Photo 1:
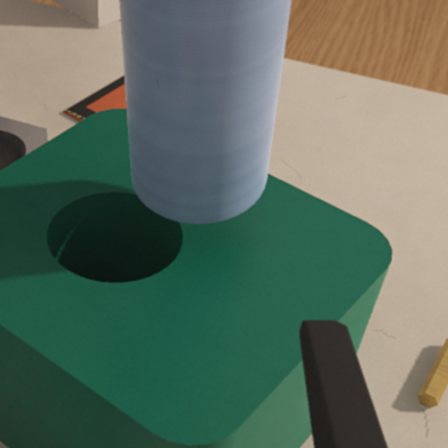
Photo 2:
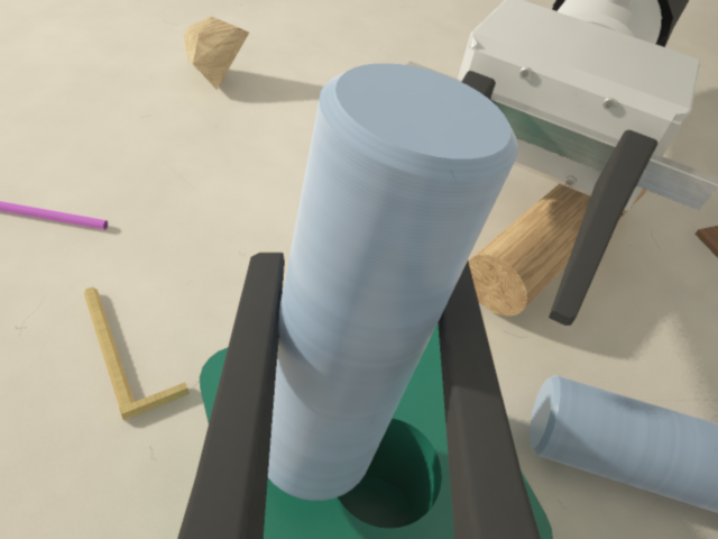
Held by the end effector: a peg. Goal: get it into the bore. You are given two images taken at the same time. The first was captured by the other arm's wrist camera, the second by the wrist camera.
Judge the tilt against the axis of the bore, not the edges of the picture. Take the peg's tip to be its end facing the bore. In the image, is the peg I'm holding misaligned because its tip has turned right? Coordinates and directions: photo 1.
Yes
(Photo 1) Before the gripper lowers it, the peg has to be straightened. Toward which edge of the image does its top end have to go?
Right
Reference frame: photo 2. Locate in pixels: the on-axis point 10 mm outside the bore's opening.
(391, 454)
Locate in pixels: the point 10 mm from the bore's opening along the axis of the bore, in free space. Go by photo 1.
(115, 200)
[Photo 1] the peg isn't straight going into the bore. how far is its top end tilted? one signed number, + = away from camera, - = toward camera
-8°
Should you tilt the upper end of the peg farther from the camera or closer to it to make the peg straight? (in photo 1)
farther
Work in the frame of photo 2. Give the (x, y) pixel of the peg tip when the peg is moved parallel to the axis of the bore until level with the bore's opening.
(312, 461)
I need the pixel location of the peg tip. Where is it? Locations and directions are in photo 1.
(198, 179)
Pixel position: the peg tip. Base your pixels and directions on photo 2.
(313, 446)
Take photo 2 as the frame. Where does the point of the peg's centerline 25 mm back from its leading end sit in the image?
(330, 393)
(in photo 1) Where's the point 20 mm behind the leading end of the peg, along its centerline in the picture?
(200, 108)
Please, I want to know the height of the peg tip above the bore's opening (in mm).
9.6
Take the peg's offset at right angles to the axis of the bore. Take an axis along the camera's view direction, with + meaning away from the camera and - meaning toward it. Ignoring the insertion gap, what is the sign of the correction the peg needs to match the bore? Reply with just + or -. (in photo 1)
-
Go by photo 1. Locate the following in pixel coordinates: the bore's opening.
(115, 234)
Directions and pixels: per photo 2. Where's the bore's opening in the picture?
(386, 469)
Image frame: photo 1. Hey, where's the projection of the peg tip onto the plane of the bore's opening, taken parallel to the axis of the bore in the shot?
(195, 212)
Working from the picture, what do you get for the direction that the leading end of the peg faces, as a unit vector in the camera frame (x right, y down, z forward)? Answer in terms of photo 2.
[-0.22, 0.71, 0.67]
